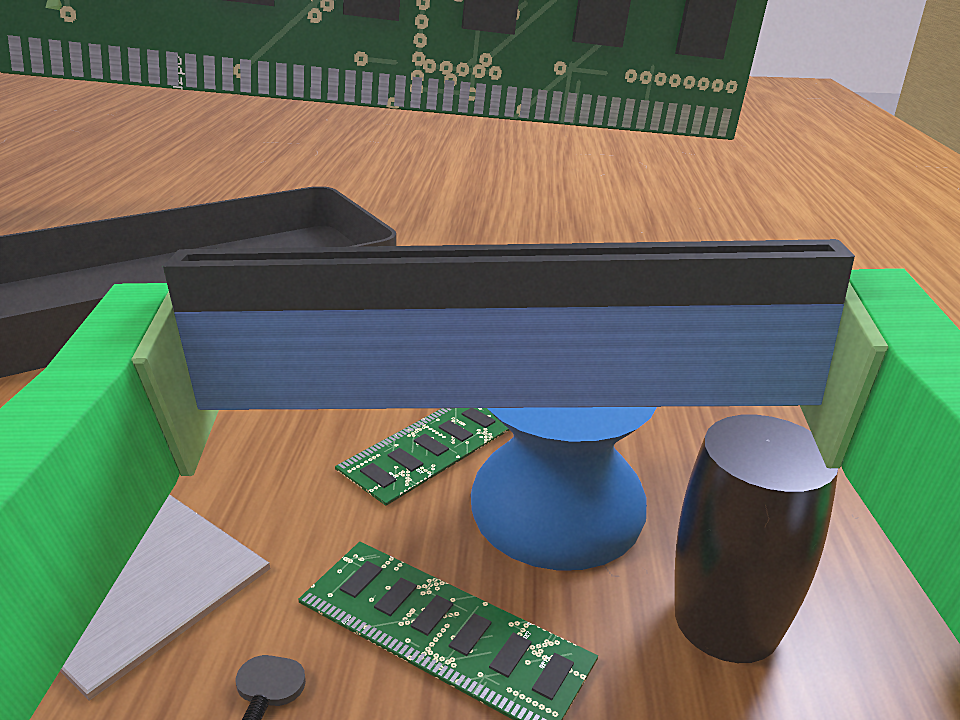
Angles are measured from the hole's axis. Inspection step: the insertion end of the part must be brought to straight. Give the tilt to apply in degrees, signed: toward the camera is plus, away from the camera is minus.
-5°
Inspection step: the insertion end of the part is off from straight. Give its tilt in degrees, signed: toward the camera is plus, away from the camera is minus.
5°
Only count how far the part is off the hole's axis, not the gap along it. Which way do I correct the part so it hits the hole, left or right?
right
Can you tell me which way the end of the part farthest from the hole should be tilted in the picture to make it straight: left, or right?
Left
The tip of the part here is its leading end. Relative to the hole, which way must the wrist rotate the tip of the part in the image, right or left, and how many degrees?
Right, 8 degrees
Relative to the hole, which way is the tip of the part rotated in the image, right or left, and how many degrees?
Left, 8 degrees
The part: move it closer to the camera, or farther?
Farther
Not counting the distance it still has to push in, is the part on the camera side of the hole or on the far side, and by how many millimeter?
On the camera side, 2.6 mm.
